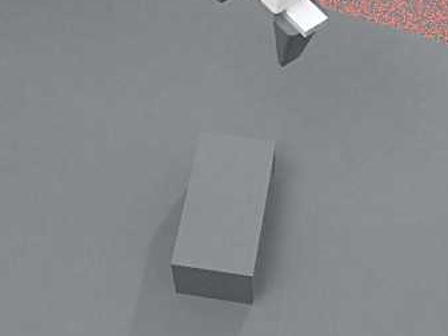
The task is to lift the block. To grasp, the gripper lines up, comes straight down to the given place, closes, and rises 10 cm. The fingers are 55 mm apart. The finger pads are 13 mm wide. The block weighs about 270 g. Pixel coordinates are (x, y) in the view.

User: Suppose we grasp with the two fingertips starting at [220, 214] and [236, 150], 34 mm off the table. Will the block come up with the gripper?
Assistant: No
